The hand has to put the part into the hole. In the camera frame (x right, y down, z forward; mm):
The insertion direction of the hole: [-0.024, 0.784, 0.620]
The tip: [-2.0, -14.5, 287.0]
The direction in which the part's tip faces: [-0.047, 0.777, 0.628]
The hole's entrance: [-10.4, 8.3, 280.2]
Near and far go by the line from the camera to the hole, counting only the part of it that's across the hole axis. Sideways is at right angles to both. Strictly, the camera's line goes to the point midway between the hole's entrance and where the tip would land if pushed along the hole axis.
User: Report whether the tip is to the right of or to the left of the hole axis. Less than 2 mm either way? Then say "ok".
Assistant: right

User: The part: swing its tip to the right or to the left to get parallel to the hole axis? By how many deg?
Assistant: 1 deg right

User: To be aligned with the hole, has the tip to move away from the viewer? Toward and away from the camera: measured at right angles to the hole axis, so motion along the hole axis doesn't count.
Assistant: no

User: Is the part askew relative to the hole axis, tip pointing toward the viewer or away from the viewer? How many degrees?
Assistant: 1 deg away
